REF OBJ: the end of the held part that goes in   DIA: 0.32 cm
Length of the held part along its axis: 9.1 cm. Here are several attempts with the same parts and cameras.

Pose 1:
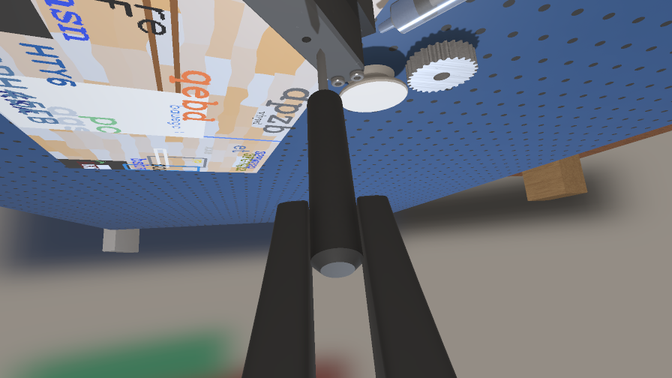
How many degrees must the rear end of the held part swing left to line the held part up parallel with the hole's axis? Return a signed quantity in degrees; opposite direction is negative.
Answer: 0
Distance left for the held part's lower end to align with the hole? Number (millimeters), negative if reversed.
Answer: 5.1
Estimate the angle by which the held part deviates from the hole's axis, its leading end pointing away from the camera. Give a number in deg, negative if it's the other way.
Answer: 29
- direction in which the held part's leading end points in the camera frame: [-0.06, -0.76, 0.65]

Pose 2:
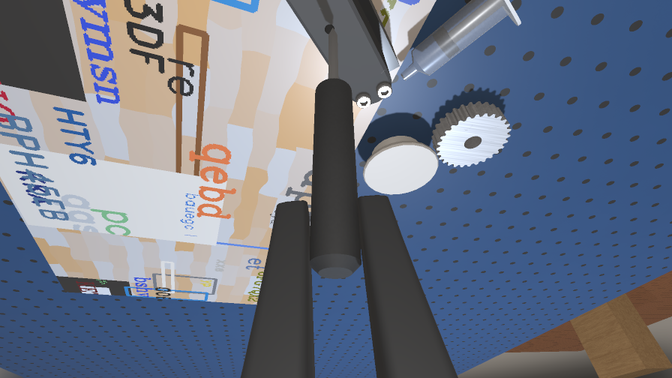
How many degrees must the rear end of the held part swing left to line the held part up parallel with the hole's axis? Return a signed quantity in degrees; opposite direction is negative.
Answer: -4
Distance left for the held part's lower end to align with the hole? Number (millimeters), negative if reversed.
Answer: 1.2
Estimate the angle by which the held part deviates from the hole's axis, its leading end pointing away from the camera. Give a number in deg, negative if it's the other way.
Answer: -6
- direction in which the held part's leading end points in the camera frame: [0.00, -0.82, 0.57]

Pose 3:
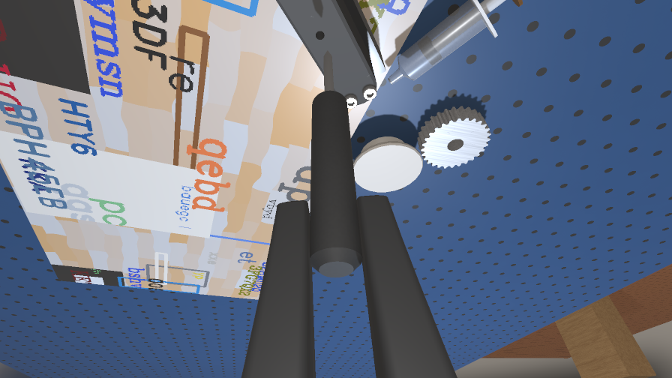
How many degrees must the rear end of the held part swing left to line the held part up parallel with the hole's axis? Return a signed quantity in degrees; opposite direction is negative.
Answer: -1
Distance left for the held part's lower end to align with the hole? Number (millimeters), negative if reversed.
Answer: 2.5
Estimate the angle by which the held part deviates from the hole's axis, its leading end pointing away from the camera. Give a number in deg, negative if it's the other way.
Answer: 0
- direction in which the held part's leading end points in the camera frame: [-0.02, -0.75, 0.66]

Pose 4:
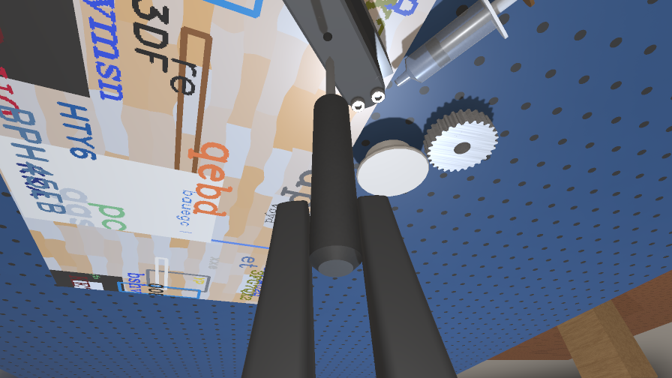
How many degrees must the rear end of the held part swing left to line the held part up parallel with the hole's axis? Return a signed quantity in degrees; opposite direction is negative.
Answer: -2
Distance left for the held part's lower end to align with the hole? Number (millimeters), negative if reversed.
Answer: 0.1
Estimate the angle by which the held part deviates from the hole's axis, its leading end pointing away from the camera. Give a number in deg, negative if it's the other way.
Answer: 2
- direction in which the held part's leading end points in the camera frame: [-0.01, -0.73, 0.68]

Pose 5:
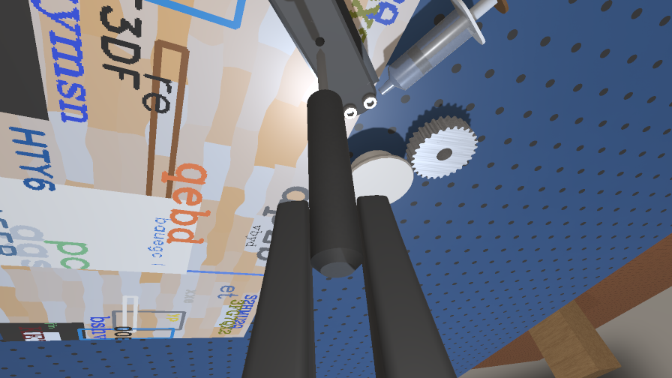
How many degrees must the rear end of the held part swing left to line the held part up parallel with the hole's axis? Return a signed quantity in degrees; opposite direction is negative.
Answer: -7
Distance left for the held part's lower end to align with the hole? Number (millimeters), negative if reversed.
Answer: -0.8
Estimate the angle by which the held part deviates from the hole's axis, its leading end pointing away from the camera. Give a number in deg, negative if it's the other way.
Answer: -2
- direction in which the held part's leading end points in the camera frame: [-0.06, -0.76, 0.65]

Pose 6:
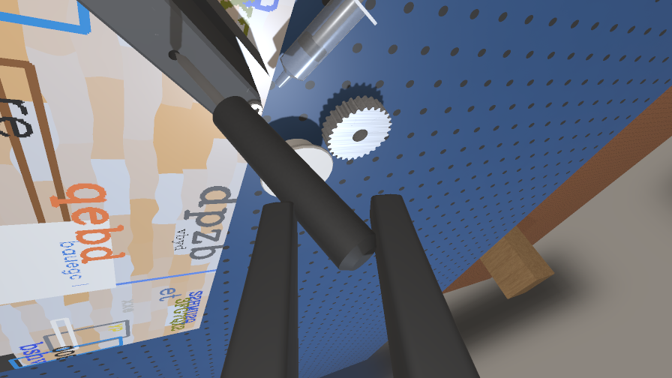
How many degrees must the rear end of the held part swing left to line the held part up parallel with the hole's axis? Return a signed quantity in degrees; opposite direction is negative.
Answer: 20
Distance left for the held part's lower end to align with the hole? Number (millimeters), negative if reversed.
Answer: 0.5
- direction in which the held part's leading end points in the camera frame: [-0.64, -0.65, 0.41]

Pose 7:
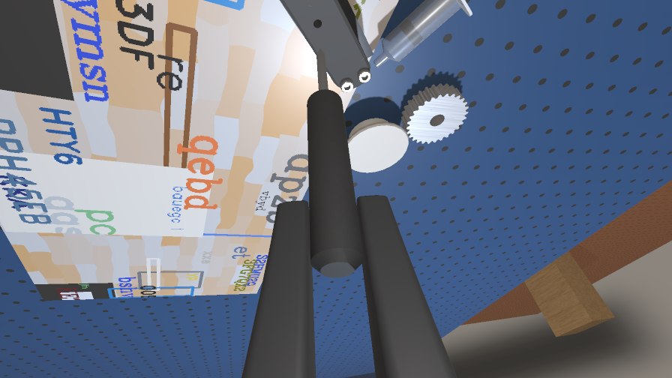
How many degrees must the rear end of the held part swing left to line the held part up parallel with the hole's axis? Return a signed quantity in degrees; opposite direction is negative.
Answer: -6
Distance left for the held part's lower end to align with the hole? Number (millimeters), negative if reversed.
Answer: -2.2
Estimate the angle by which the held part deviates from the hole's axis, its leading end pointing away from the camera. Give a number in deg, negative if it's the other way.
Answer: 3
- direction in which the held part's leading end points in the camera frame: [-0.06, -0.76, 0.65]

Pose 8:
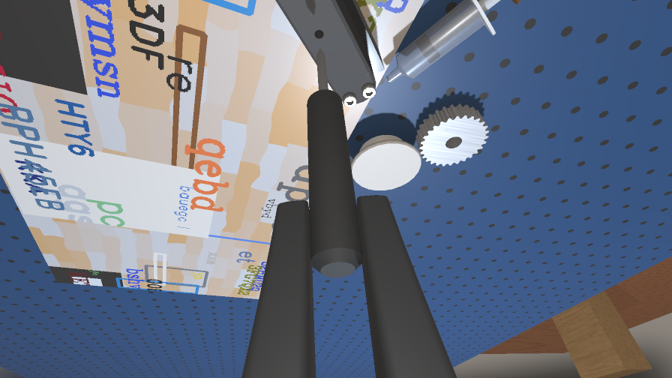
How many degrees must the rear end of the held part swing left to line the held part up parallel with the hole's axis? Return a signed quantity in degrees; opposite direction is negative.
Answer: 0
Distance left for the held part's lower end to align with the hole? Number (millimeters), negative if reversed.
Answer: 0.0
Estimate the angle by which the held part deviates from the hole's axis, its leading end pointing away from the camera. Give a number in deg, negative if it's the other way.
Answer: 0
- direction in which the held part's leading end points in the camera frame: [-0.06, -0.76, 0.65]
